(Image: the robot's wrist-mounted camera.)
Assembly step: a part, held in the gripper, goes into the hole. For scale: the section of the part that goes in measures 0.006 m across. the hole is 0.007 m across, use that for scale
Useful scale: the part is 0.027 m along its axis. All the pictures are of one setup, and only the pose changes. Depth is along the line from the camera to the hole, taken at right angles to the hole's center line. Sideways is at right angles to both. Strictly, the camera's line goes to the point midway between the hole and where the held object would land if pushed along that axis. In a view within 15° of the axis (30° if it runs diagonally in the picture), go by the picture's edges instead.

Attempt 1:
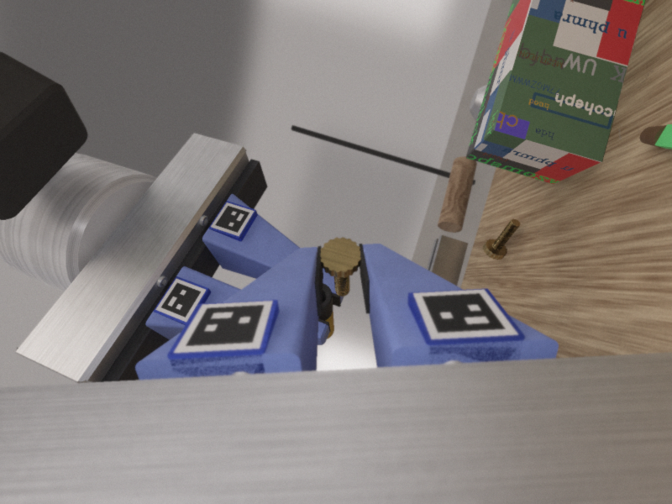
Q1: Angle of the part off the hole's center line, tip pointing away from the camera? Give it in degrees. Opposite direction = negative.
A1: -5
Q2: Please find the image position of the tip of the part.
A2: (342, 290)
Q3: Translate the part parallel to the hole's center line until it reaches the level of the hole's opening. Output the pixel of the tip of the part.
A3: (342, 293)
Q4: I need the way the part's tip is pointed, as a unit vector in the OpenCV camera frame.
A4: [0.04, 0.56, 0.83]

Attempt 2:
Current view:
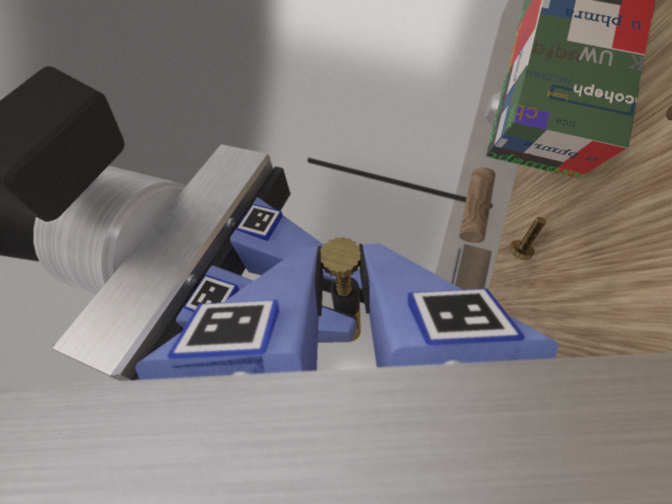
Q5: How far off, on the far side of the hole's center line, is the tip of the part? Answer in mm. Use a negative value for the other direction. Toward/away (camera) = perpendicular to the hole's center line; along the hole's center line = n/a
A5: -1.7
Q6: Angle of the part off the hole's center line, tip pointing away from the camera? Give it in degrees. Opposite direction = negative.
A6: 0
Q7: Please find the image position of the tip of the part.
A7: (344, 289)
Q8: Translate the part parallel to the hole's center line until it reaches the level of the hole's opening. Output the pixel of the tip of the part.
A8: (344, 291)
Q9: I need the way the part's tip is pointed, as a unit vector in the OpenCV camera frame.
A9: [0.07, 0.56, 0.83]

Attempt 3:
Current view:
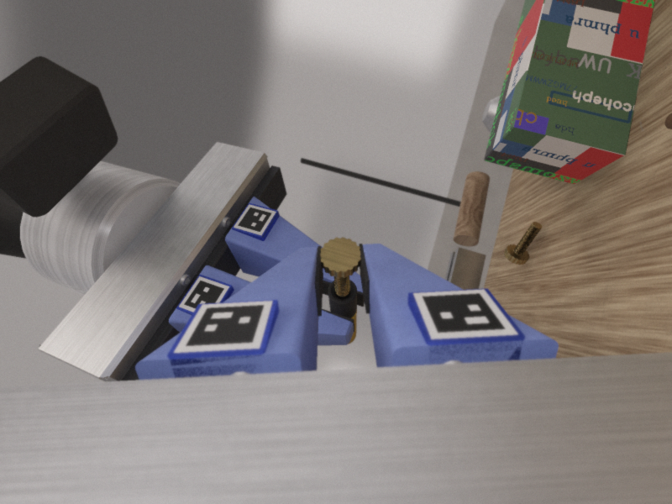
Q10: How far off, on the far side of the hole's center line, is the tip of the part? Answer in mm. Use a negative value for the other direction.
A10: 0.0
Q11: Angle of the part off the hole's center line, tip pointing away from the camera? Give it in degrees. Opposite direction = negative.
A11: 0
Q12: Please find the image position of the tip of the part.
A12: (342, 290)
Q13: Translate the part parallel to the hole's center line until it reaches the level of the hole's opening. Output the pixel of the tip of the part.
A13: (342, 290)
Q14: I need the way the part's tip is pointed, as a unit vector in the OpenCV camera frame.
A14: [0.04, 0.56, 0.83]

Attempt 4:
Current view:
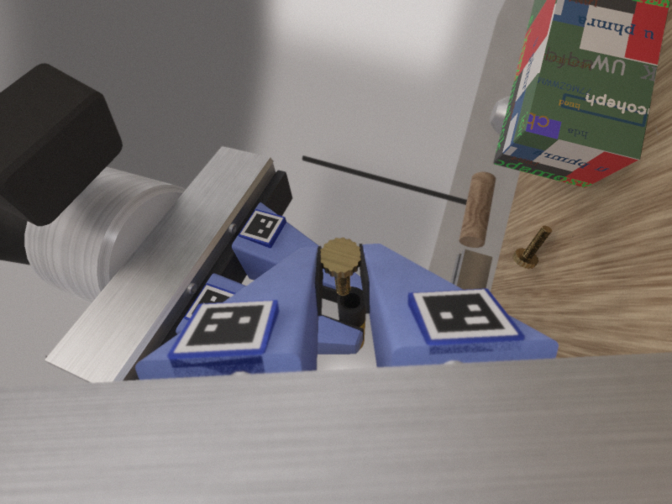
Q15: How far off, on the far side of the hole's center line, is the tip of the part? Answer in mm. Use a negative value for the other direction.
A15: 4.5
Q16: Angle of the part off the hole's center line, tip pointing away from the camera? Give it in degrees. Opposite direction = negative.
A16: 1
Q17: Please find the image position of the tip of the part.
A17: (343, 289)
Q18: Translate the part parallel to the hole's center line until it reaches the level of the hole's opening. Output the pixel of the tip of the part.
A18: (343, 289)
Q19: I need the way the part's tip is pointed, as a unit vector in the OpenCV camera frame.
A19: [0.05, 0.54, 0.84]

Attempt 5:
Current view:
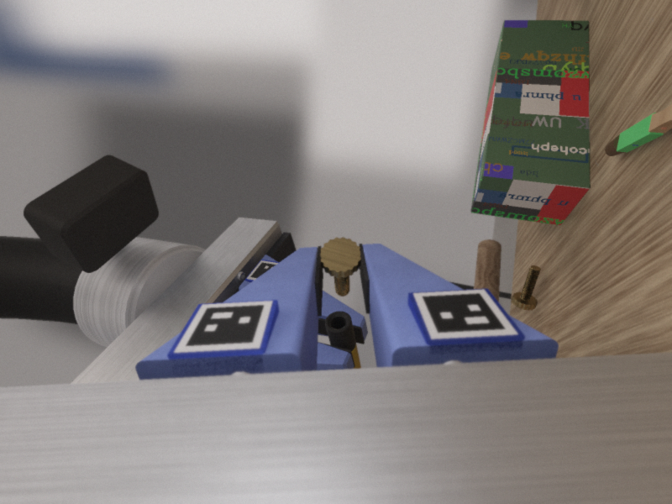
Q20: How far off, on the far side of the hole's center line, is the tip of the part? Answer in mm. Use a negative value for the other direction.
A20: -0.9
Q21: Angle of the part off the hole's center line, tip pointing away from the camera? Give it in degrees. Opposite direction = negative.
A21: 18
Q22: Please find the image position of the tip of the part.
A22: (342, 290)
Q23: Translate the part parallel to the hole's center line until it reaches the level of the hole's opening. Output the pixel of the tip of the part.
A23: (348, 320)
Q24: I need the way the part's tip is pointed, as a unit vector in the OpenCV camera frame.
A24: [0.04, 0.56, 0.83]

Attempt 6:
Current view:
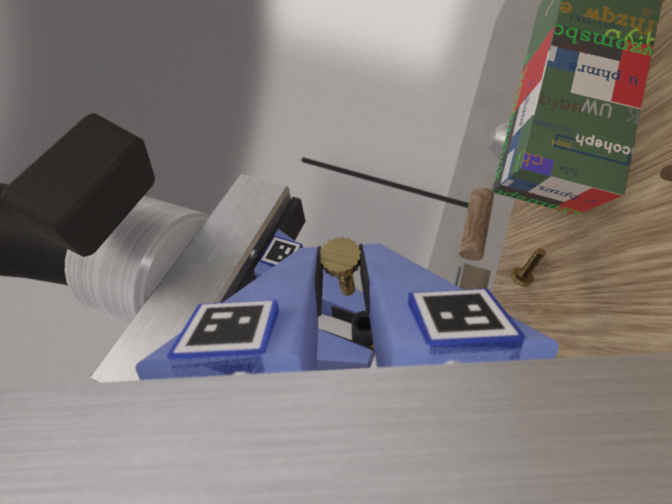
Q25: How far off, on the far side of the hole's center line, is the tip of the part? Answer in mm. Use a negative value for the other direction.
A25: 5.6
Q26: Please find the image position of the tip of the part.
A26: (348, 289)
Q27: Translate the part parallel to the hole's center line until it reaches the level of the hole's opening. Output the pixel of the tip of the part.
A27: (348, 310)
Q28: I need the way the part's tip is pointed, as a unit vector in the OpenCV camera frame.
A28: [0.13, 0.55, 0.82]

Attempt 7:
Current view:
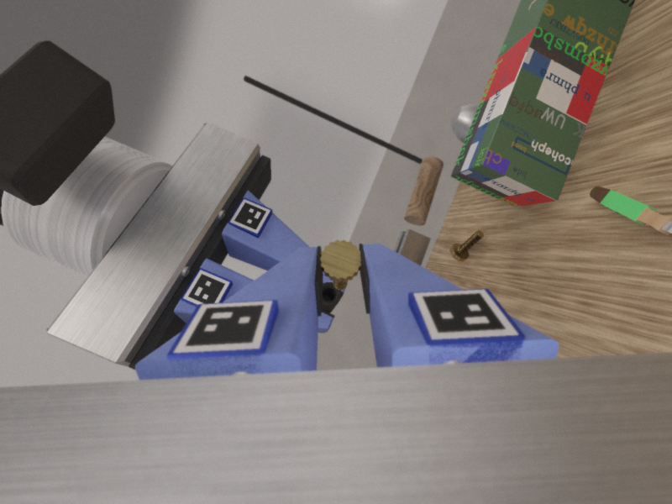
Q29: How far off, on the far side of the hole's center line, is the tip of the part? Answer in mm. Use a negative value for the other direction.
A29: -2.8
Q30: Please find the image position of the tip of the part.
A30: (340, 283)
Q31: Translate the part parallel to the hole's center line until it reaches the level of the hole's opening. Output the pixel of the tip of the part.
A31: (329, 300)
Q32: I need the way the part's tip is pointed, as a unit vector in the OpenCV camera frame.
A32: [0.00, 0.40, 0.92]

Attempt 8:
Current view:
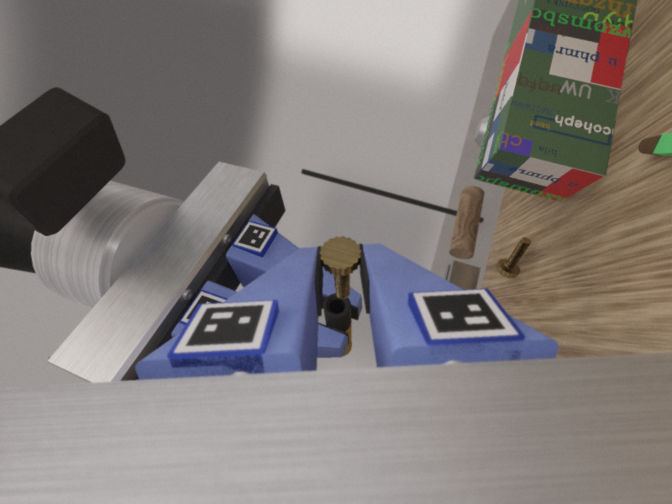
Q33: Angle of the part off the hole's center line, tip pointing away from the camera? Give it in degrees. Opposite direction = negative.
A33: -3
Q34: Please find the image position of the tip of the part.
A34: (342, 292)
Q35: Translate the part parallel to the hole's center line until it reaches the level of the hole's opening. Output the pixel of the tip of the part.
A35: (343, 304)
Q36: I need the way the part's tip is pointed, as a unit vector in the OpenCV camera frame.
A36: [0.04, 0.62, 0.78]
